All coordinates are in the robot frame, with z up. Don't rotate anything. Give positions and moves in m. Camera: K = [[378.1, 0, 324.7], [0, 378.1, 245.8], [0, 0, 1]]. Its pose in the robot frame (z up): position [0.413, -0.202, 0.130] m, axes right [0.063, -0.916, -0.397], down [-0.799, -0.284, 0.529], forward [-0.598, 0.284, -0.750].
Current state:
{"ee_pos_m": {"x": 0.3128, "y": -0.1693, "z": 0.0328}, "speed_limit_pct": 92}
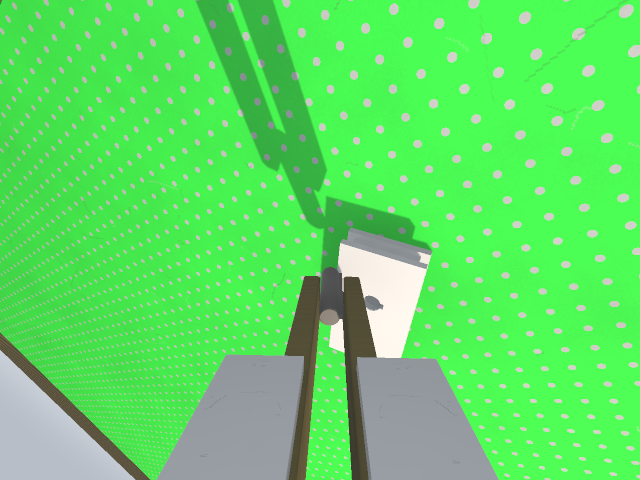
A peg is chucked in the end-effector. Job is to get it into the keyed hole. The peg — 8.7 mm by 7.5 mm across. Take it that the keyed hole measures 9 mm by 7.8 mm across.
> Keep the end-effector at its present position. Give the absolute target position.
{"x": 0.3128, "y": -0.1693, "z": 0.0328}
